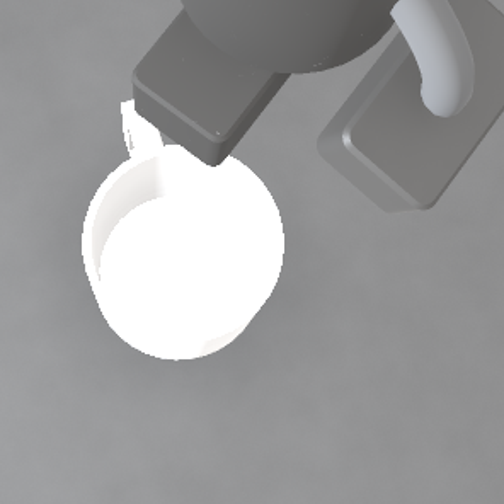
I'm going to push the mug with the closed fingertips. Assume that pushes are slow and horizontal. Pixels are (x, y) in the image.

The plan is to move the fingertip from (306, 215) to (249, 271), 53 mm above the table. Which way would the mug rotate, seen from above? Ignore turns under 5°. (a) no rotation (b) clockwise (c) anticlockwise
b
